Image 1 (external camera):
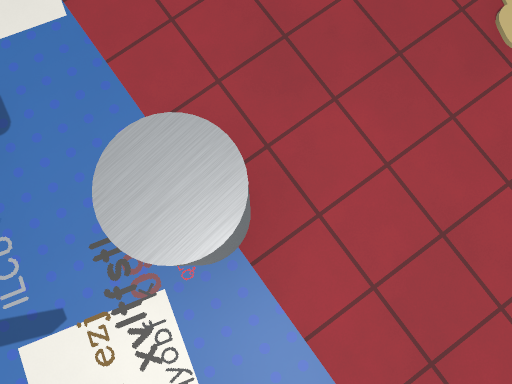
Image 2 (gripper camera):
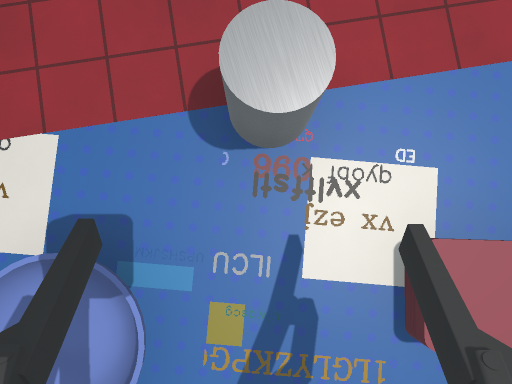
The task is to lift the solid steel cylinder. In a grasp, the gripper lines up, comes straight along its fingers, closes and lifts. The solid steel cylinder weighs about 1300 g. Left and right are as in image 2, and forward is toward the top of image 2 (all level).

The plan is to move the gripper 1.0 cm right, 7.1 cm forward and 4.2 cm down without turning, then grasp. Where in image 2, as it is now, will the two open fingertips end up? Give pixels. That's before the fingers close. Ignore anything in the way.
(158, 82) and (385, 86)

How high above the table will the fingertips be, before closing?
6.1 cm

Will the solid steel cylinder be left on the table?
No.

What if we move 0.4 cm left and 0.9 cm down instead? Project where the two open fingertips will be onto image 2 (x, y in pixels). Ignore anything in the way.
(96, 232) and (382, 236)

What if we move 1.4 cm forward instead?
(98, 194) and (400, 199)

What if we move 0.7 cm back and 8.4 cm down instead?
(155, 242) and (347, 245)
